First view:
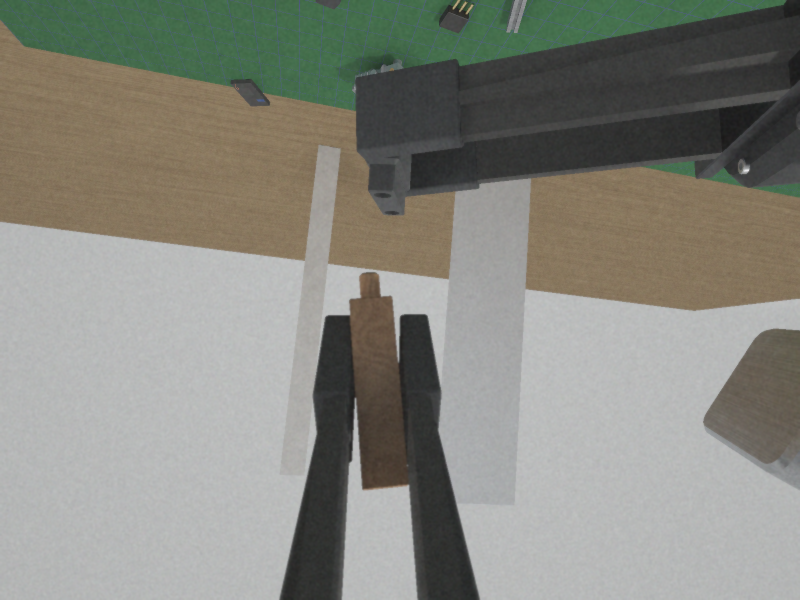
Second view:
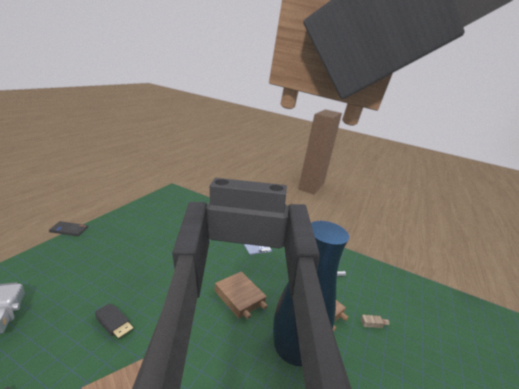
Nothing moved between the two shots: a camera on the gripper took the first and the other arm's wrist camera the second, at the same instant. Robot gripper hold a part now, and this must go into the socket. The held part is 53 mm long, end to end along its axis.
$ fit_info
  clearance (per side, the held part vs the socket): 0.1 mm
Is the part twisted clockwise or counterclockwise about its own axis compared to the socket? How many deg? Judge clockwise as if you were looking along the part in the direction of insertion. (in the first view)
10° clockwise
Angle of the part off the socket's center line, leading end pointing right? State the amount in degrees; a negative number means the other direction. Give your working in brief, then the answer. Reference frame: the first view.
Leading end at (369, 283)
50 mm back along its center line: (383, 463)
If it were straight, that would be at (359, 458)
The difference has a component of 24.5 px right
At about 3.61 px/mm, that's 24.5 / 3.61 = 6.8 mm
Its back end leans asin(6.8 / 50) = 8° that way, so its leading end points left
Final answer: -8
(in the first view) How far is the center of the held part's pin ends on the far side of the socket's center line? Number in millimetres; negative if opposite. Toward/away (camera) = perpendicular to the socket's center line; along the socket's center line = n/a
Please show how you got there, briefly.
The first view: leading end at (369, 283), socket at (387, 204)
The second view: leading end at (317, 114), socket at (248, 185)
Let g be the gap along the axis, d the offset away from the first view's camera, and s the offset to the right in the first view
s ≈ -4.2 mm
In the first view it looks 22.7 mm out along the axis: 0.97 g + 0.26 d = 22.7
In the second view it looks 22.9 mm across the axis (right is positive): -0.95 d - 0.32 s = 22.9
Solving: g = 29.5 mm, d = -22.7 mm
Final answer: -22.7
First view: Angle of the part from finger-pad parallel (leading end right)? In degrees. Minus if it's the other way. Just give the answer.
-4
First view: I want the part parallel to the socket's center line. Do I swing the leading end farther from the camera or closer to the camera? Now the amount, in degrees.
8° closer
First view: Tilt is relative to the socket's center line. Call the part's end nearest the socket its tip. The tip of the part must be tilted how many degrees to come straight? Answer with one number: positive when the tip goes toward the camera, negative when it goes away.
+8°
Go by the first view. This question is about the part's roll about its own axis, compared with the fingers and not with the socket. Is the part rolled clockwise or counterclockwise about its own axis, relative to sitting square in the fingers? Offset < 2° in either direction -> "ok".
ok
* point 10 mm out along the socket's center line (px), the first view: (385, 233)
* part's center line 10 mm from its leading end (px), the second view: (325, 85)
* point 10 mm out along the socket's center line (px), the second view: (249, 161)
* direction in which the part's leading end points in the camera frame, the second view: [-0.14, 0.79, 0.60]
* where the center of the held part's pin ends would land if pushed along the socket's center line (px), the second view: (307, 191)
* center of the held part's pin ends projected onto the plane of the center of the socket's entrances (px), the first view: (375, 183)
